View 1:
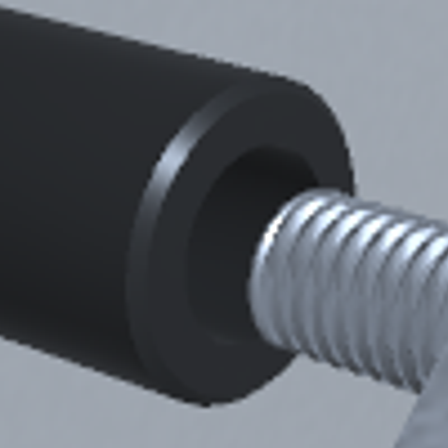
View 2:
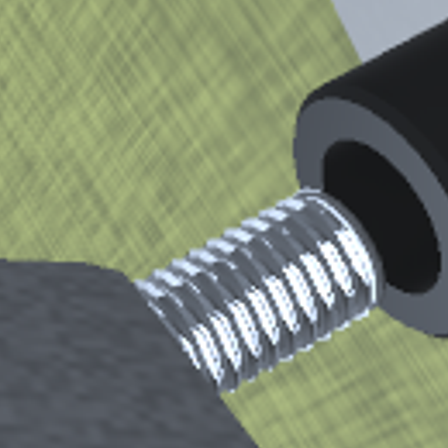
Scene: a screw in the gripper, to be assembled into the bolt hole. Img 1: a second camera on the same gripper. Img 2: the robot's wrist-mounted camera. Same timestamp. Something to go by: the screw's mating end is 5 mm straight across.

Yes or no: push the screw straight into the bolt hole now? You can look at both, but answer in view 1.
Yes. It's lined up and straight, so guide it straight in.
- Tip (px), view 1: (300, 267)
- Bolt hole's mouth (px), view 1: (256, 244)
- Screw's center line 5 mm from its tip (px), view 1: (432, 308)
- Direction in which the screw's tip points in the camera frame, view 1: [-0.82, -0.15, 0.55]
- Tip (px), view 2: (341, 248)
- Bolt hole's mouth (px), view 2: (379, 216)
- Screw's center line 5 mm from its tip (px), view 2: (226, 312)
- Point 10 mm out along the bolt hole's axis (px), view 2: (150, 344)
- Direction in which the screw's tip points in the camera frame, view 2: [0.87, -0.43, 0.24]
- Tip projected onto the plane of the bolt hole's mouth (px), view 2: (385, 223)
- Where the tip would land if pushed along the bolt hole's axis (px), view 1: (250, 252)
